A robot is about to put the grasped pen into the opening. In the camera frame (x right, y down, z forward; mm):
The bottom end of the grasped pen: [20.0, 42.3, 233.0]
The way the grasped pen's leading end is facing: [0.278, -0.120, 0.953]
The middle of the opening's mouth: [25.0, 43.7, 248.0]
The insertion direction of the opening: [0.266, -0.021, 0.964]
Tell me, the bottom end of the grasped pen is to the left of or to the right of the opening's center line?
Left
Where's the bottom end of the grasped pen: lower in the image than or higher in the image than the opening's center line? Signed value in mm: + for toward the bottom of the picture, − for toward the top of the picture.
-1.8
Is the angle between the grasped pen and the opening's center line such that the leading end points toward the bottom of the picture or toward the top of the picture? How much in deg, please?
6 deg up
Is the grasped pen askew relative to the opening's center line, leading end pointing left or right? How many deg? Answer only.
1 deg right
